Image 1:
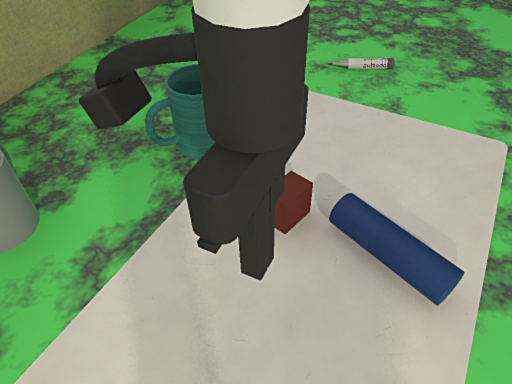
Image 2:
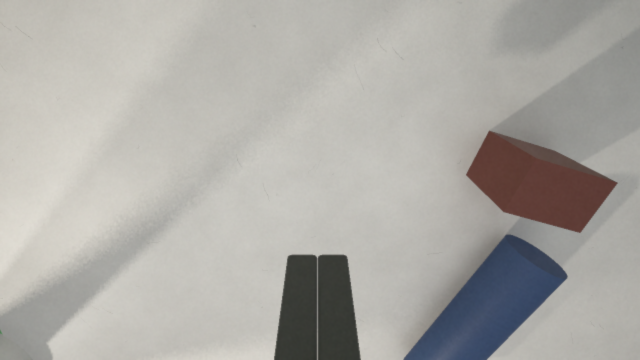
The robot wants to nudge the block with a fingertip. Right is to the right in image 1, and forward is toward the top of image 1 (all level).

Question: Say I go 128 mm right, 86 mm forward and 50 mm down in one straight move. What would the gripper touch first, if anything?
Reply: The plastic rod
